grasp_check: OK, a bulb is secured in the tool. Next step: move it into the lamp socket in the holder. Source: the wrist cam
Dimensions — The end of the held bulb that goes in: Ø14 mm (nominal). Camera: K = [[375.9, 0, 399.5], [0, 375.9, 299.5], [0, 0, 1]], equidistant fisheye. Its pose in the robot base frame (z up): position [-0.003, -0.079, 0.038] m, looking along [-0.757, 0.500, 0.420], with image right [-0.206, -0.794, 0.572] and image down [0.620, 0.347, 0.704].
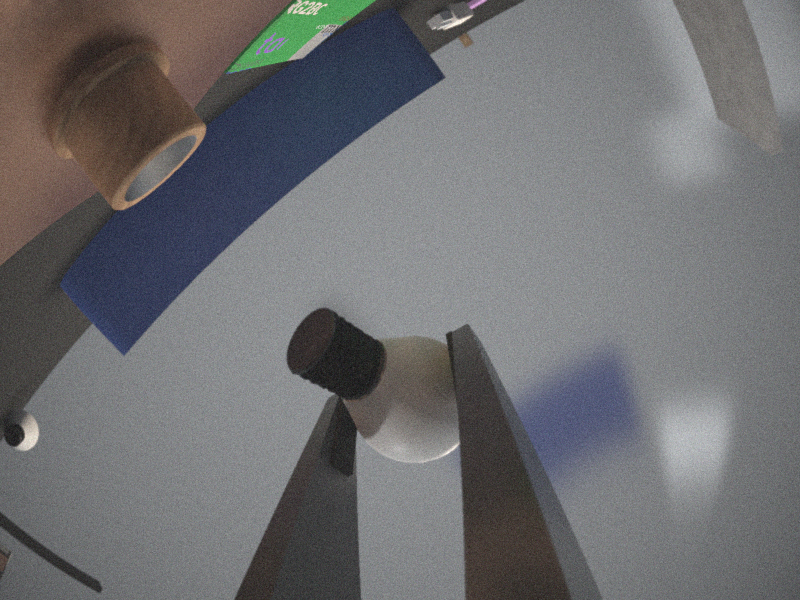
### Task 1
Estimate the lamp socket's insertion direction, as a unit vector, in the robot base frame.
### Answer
[0.00, 0.00, -1.00]

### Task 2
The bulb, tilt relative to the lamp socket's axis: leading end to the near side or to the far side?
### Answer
near side

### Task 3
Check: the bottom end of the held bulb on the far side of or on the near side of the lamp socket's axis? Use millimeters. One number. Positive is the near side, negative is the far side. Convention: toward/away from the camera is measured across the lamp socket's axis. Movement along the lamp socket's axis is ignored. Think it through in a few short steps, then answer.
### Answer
Leading end at (307, 338), lamp socket at (160, 168)
Gap along the axis ≈ 39.4 mm
Pushed straight in, it lands at (158, 172)
Its miss has a component of 1.2 px to the far side
Scale that way ≈ 1.39 px/mm
Offset = 1.2 / 1.39 = 0.9 mm
Answer: -0.9

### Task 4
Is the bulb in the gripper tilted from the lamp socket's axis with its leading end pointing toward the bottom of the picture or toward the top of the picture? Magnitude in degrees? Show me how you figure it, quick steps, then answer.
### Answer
Leading end at (307, 338)
30 mm back along its center line: (410, 397)
If it were straight, that would be at (401, 428)
The difference has a component of 29.2 px toward the top of the picture
At about 4.44 px/mm, that's 29.2 / 4.44 = 6.6 mm
Its back end leans asin(6.6 / 30) = 13° that way, so its leading end points toward the bottom of the picture
Answer: down, 13°

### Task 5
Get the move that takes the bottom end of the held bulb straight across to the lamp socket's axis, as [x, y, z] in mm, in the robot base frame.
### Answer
[0.0, -1.1, 0.0]

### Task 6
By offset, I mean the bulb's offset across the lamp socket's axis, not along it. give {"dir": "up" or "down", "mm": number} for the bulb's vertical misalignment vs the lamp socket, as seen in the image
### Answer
{"dir": "down", "mm": 0.7}

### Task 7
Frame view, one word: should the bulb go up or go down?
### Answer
up

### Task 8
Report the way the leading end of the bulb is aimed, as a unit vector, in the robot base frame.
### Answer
[0.26, 0.04, -0.97]

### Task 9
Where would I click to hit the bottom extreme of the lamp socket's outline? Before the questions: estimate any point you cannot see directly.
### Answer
(126, 201)

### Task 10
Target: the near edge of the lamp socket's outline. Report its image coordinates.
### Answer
(153, 158)

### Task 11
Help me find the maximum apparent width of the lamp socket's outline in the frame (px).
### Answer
96 px

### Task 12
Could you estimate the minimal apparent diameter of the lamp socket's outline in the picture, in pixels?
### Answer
22 px

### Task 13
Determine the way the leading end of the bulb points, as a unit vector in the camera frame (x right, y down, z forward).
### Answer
[-0.64, -0.51, -0.58]
